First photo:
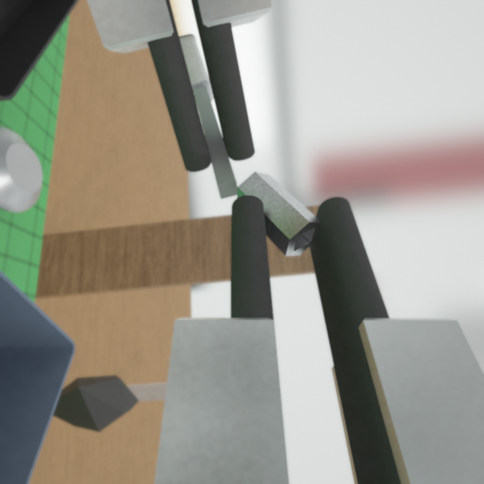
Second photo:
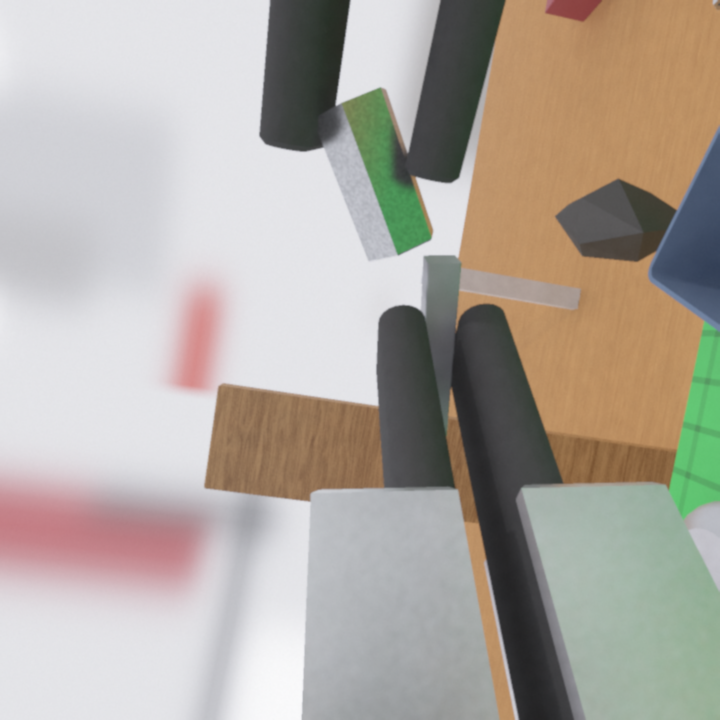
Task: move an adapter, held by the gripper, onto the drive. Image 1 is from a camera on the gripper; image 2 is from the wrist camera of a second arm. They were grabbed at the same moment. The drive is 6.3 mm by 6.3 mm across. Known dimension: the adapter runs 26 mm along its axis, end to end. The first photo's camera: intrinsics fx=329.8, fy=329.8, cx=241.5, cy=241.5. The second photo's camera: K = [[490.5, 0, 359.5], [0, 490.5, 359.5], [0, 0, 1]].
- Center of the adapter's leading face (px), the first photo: x=252, y=188
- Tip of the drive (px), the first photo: x=228, y=189
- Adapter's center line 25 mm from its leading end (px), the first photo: x=302, y=237
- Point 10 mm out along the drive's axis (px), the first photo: x=234, y=210
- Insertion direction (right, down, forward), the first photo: [-0.21, -0.74, 0.64]
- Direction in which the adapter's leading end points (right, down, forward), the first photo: [-0.56, -0.64, 0.53]
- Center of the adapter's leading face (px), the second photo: x=402, y=247
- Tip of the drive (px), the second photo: x=441, y=259
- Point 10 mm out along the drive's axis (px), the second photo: x=445, y=204
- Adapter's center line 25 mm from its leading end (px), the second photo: x=351, y=109
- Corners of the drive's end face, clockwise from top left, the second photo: x=422, y=255, x=455, y=254, x=462, y=263, x=427, y=263
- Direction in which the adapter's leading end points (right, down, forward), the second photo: [0.37, 0.86, 0.35]
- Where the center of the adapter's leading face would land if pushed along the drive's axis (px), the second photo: x=401, y=259
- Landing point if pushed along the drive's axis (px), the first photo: x=250, y=184

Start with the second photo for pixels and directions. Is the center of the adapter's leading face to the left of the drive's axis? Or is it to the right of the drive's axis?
Left

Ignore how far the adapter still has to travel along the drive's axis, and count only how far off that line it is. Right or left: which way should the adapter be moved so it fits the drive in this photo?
right

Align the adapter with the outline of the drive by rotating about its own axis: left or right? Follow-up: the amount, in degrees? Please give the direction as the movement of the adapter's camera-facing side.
Right, 12 degrees

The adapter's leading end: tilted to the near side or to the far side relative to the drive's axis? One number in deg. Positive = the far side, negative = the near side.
-1

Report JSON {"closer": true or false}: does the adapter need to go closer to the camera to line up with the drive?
{"closer": false}

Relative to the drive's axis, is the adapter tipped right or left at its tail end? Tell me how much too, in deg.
Left, 22 degrees

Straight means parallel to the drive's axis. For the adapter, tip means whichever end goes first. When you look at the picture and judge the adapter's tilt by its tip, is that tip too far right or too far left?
The tip is too far right.
